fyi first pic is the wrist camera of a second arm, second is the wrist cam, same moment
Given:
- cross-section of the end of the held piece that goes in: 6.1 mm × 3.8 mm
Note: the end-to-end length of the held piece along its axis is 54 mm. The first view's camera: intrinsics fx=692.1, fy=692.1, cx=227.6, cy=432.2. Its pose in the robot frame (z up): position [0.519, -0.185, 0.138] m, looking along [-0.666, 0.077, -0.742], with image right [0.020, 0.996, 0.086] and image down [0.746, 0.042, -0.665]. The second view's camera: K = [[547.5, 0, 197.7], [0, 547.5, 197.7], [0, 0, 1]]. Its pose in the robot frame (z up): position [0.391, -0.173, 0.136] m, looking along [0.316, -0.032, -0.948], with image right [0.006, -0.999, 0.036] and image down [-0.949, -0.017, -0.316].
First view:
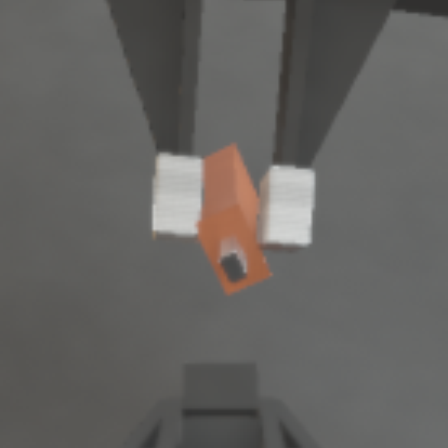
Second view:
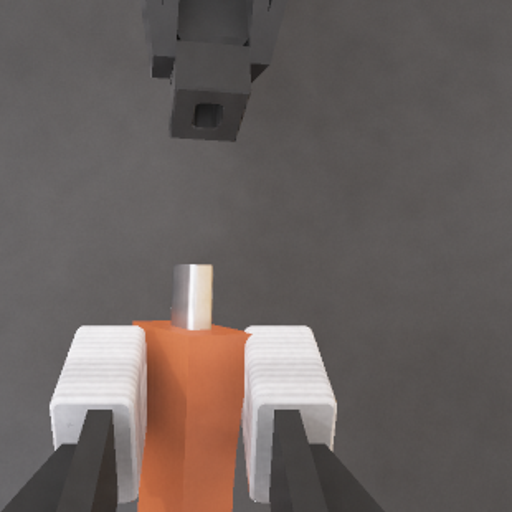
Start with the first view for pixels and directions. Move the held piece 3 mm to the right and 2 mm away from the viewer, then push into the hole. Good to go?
No. That move goes the wrong way. Tilt the held piece's rear end 21° toward the viewer, pivoting on its tip. Roll it 25° anticlockwise, as seen from its rear end. Shift the held piece 3 mm to the left and 2 mm away from the viewer. Then guide it straight in.
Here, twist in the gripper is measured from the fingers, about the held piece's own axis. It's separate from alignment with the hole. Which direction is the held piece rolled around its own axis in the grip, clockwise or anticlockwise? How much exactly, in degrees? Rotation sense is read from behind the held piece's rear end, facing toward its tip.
31° clockwise
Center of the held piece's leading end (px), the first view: x=233, y=268
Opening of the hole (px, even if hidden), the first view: x=220, y=386
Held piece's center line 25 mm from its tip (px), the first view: x=231, y=222
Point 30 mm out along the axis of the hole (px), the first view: x=220, y=263
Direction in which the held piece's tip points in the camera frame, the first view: [0.01, 0.59, -0.80]
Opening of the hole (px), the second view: x=207, y=117
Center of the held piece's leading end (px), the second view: x=193, y=264
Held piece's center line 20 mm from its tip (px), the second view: x=187, y=411
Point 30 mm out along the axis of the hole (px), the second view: x=209, y=289
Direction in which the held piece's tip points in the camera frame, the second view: [0.04, -0.99, 0.12]
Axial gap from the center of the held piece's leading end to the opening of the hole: 27 mm
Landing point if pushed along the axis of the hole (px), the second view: x=193, y=109
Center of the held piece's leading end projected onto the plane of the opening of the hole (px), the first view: x=235, y=380
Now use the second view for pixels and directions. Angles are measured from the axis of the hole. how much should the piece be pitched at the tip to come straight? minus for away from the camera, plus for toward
-21°
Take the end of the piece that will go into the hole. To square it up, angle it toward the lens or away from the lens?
Away from the lens
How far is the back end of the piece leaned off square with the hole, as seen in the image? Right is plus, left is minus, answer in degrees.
-2°
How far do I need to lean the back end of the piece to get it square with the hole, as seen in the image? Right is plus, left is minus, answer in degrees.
2°
